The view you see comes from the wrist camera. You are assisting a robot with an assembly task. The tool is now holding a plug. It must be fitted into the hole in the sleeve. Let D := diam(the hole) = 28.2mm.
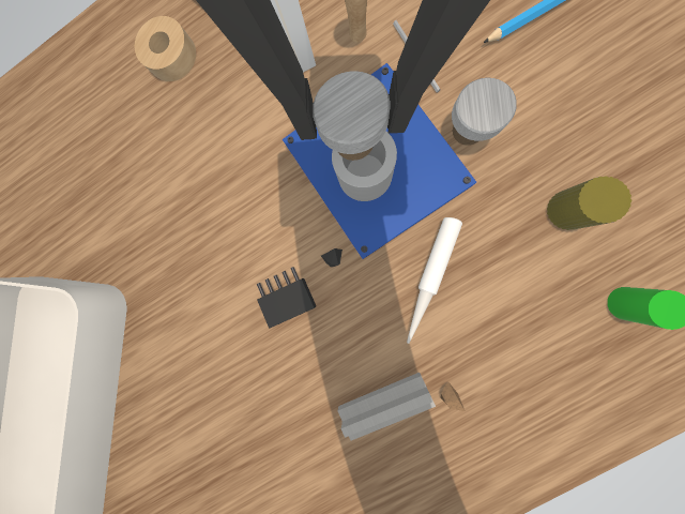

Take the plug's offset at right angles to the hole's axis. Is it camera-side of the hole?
No.
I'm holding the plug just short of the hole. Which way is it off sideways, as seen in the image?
Left.
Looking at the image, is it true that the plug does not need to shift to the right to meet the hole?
No
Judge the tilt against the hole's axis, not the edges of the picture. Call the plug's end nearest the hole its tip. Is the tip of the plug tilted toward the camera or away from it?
toward
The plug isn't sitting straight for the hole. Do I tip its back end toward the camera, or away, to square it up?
Toward
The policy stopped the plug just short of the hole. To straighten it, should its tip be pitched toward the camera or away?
Its tip should be pitched away from the camera.
